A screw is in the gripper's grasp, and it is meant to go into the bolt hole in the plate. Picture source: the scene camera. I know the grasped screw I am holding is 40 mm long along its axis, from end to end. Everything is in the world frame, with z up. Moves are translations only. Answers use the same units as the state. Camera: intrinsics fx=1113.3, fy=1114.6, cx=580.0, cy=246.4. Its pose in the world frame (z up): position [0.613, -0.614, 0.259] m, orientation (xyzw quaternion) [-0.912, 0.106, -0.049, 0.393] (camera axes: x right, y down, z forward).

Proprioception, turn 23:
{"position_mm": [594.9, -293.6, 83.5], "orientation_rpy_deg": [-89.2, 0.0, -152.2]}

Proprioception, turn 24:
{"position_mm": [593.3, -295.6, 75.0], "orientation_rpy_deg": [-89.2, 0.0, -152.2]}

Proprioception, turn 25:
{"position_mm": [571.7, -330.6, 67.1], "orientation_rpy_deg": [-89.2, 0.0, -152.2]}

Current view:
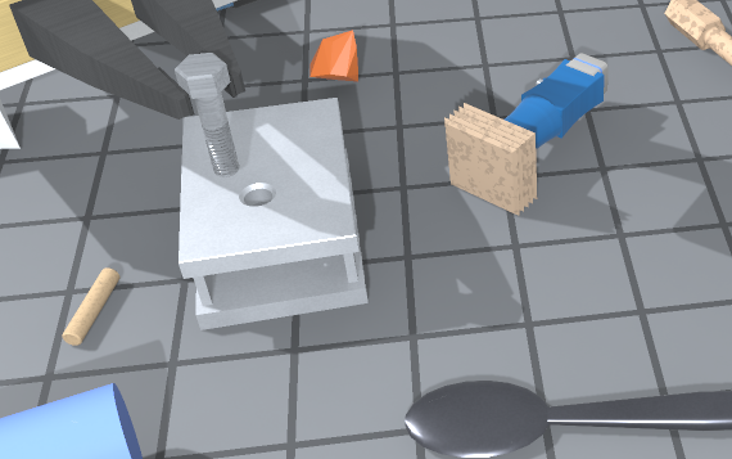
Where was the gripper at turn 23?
[594.9, -293.6, 83.5]

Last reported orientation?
[-89.2, 0.0, -152.2]

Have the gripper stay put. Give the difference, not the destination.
[0.0, 0.0, 0.0]
